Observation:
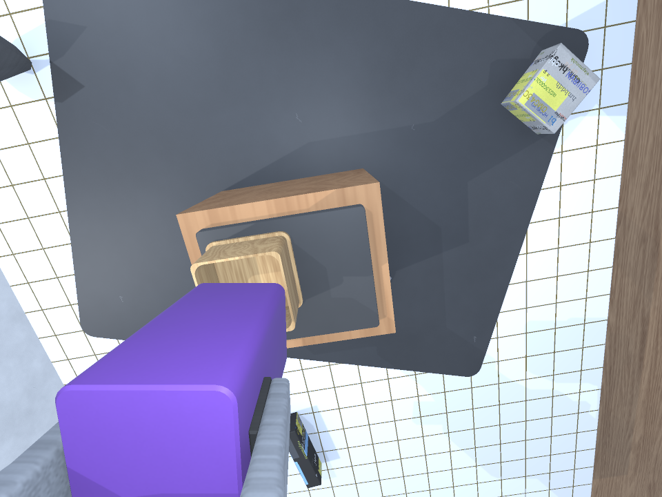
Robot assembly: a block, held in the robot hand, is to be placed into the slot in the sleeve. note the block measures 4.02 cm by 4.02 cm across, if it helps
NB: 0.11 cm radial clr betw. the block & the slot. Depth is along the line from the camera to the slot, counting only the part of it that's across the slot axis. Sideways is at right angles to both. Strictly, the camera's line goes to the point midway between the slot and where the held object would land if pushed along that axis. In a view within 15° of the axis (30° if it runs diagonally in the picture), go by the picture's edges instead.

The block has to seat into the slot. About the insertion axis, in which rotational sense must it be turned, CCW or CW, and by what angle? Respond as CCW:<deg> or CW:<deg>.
CCW:9
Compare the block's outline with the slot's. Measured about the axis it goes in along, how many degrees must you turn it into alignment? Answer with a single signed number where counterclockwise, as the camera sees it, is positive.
+9 degrees
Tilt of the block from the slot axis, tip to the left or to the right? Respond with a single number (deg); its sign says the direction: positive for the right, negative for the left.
4
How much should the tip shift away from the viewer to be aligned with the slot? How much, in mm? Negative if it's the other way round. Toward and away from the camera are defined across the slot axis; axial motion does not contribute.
-2
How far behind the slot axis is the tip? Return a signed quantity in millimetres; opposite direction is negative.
2
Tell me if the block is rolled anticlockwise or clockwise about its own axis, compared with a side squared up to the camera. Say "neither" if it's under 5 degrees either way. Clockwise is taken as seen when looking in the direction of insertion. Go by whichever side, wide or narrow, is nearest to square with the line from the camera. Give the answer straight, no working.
anticlockwise
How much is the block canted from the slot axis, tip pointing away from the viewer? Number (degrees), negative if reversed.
6
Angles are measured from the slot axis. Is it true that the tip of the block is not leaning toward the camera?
Yes
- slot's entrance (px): (244, 298)
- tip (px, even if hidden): (242, 324)
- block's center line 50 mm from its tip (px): (199, 392)
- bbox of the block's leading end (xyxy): [196, 284, 285, 363]
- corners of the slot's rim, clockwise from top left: (191, 266), (276, 253), (293, 328), (214, 339)
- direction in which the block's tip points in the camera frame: [0.00, -0.19, 0.98]
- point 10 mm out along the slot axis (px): (239, 308)
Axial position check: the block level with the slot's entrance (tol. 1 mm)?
no
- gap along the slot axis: 19 mm
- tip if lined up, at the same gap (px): (234, 318)
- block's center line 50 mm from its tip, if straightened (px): (203, 410)
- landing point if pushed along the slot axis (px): (251, 304)
